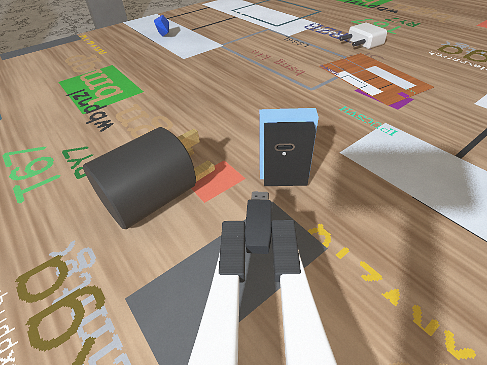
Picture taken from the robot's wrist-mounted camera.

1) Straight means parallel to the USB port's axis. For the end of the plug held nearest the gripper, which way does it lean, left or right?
left
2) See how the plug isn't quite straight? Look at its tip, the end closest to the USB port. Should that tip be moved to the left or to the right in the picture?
Left
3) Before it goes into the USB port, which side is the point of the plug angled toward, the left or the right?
It's angled toward the right.
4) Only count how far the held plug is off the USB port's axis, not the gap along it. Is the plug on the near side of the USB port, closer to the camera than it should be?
No
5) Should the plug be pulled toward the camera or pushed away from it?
pulled
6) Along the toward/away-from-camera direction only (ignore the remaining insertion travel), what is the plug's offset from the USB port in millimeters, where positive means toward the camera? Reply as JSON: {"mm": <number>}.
{"mm": -4.8}
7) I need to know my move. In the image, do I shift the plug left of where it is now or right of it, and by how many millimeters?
Right of it, 14.1 mm
